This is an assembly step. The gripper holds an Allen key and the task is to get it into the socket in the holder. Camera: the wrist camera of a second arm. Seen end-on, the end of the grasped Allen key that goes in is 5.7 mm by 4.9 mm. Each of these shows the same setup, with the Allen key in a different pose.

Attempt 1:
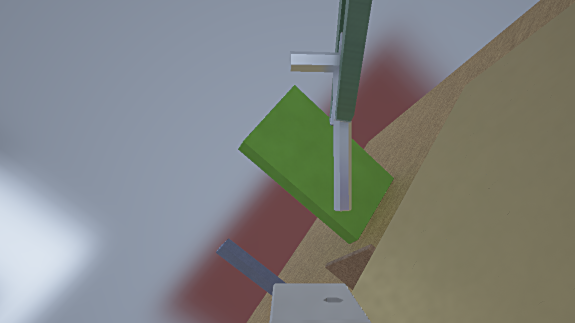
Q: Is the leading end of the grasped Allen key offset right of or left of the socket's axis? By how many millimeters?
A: right, 2.2 mm

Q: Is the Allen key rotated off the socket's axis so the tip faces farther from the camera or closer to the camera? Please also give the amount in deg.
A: farther, 3°

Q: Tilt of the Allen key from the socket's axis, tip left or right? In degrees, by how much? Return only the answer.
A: right, 2°

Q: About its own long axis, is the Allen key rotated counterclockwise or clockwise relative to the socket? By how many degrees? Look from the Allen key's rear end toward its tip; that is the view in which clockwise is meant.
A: counterclockwise, 3°

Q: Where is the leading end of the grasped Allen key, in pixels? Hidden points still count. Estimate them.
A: (342, 210)

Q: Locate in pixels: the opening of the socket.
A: (333, 300)

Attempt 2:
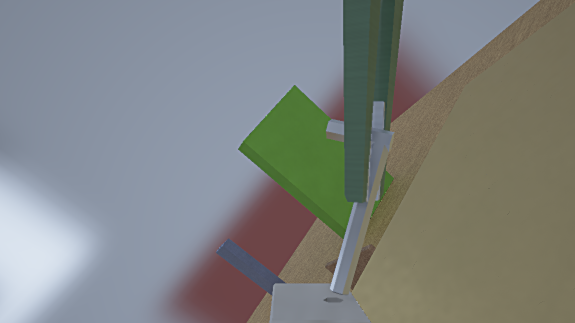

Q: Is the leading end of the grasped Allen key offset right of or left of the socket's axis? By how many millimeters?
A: right, 1.5 mm

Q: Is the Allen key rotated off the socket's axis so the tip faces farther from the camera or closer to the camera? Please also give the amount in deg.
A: closer, 5°

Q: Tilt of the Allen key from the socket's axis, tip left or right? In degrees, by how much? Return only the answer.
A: left, 14°

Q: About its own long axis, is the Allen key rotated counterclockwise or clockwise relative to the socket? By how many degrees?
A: clockwise, 21°

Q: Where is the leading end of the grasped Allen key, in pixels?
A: (338, 292)

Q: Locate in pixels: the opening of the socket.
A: (333, 300)
